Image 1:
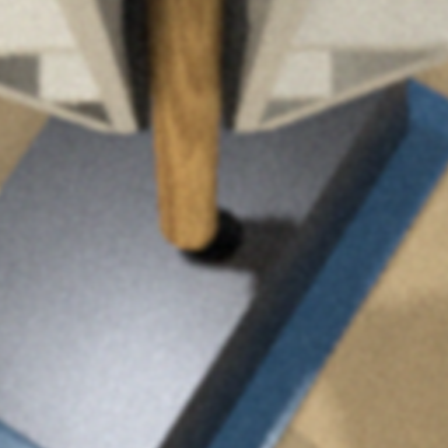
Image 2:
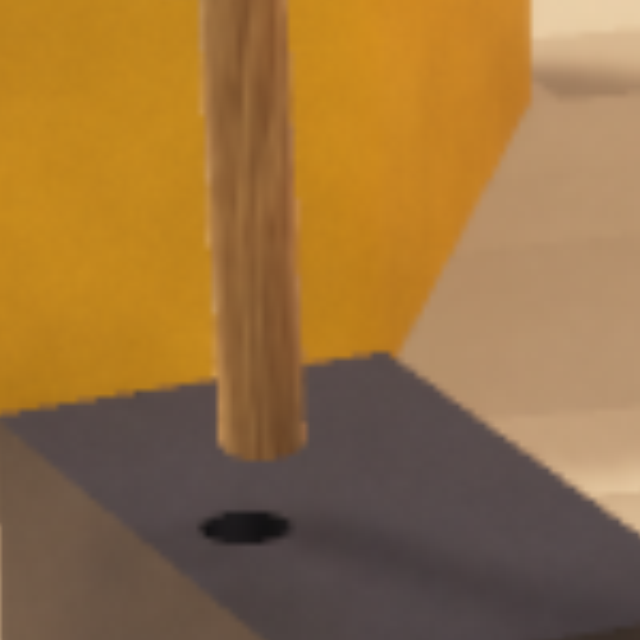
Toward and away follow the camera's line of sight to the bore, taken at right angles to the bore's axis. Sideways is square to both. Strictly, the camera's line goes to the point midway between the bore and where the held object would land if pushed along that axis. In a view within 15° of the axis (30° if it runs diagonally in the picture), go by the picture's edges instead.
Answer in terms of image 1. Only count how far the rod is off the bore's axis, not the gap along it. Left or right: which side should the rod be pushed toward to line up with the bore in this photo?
right
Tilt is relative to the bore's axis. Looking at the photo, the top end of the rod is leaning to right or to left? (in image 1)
right
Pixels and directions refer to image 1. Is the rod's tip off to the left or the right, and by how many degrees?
The left, 8.4°
